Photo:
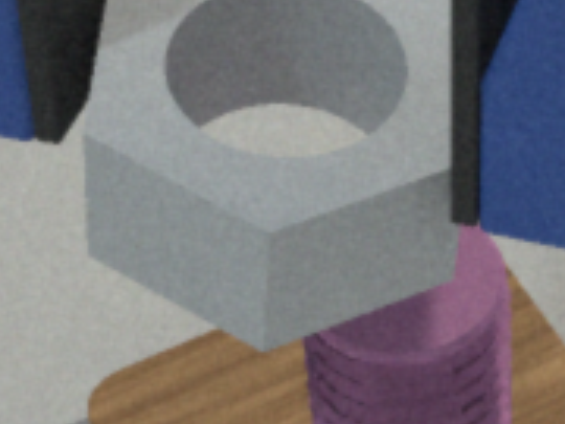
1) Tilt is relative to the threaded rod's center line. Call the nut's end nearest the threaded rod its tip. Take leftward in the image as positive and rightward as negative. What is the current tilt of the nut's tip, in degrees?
6°
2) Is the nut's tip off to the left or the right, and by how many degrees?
The left, 6°
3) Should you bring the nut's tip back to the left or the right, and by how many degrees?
The right, 6°
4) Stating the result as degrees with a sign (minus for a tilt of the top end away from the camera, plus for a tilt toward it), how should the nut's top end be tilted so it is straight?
-3°
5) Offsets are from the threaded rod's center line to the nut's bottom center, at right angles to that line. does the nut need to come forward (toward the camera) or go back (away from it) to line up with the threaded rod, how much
forward, 5 mm
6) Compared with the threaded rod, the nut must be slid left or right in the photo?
Right
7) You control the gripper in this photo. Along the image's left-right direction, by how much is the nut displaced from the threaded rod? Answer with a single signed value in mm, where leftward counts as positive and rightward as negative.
+10 mm
